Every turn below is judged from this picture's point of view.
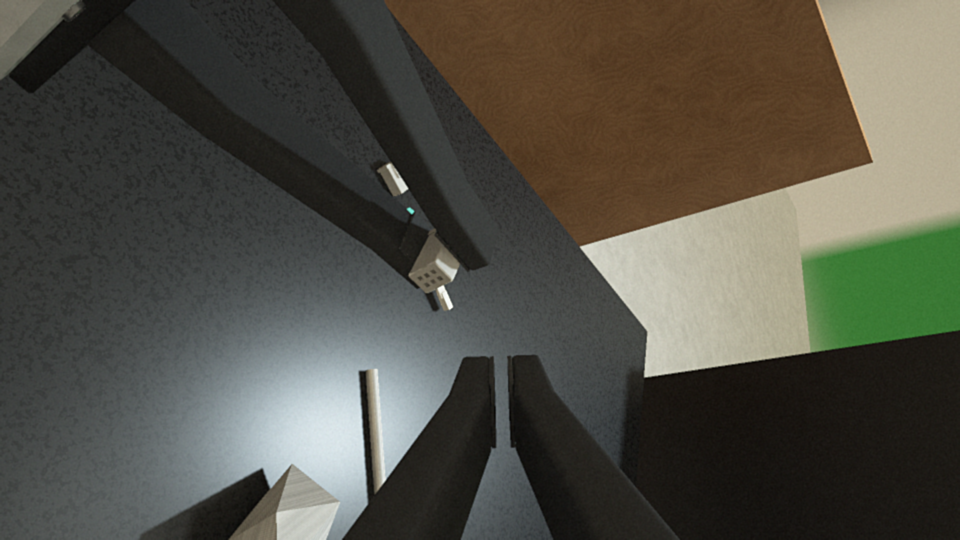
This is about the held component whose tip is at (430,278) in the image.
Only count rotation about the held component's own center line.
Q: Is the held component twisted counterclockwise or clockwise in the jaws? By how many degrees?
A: 8 degrees counterclockwise
